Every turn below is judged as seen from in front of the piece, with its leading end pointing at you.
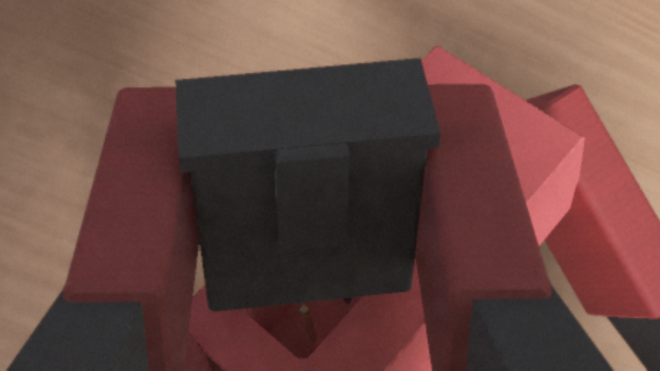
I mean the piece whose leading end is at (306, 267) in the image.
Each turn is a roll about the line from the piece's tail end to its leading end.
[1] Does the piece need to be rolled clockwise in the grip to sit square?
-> no

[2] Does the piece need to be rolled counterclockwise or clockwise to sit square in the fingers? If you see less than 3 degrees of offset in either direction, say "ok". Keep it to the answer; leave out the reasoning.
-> counterclockwise
